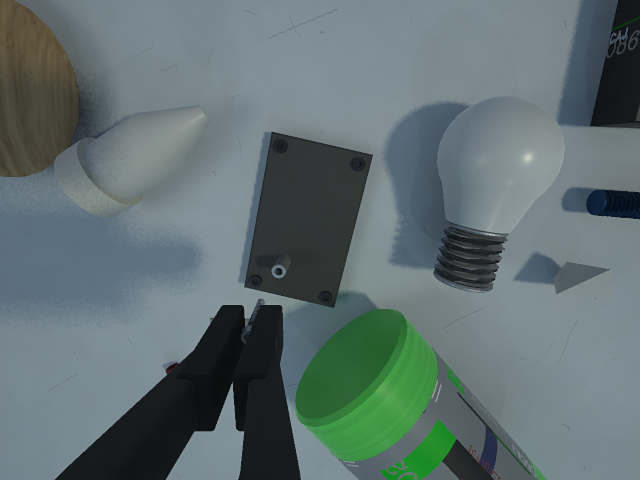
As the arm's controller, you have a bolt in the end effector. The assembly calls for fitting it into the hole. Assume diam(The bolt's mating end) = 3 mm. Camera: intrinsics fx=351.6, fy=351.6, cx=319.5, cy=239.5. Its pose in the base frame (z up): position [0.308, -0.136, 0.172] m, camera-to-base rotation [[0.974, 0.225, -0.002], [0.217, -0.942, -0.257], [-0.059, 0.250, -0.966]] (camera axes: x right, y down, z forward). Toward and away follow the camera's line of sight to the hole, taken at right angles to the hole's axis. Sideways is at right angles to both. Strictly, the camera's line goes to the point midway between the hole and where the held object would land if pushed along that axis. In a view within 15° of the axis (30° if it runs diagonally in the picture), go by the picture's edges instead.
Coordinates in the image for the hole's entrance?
(278, 271)
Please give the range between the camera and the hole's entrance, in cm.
16.0 cm
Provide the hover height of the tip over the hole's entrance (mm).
35.9 mm
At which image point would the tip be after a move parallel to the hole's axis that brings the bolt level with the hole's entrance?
(278, 268)
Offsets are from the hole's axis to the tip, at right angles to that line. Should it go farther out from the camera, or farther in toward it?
Farther out from the camera, 1.5 mm.
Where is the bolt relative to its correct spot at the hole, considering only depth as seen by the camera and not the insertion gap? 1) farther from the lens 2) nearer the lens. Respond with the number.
2
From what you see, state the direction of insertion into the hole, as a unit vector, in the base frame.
[0.00, 0.00, -1.00]
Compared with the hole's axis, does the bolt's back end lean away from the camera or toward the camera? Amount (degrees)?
Unclear from this view: probably between 22.0° toward and 16.0° away. A closer look or another angle would help.
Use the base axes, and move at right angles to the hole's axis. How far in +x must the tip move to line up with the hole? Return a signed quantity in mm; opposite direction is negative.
0.1
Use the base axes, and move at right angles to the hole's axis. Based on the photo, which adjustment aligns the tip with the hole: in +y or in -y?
-y
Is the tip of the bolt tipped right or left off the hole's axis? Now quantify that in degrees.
Unclear from this view: probably between 8.0° left and 27.0° right. A closer look or another angle would help.
